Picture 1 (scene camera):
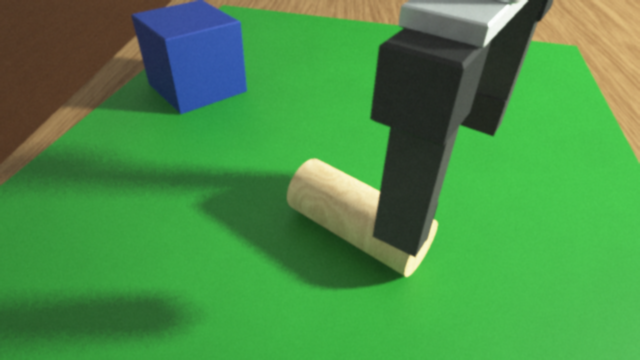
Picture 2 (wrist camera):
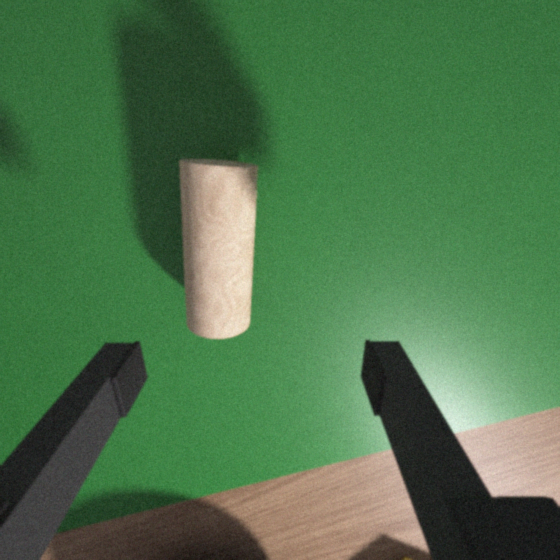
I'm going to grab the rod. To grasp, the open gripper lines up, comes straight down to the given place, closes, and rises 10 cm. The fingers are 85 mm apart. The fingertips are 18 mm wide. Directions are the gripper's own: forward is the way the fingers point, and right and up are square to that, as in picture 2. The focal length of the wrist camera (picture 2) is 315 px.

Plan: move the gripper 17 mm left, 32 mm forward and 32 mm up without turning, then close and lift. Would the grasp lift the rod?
Yes.

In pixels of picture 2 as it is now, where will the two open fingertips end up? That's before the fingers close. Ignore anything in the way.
(120, 254) and (313, 253)

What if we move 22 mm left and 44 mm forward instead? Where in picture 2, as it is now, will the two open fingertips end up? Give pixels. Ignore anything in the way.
(136, 304) and (299, 304)

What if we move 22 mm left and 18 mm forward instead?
(110, 333) and (302, 332)
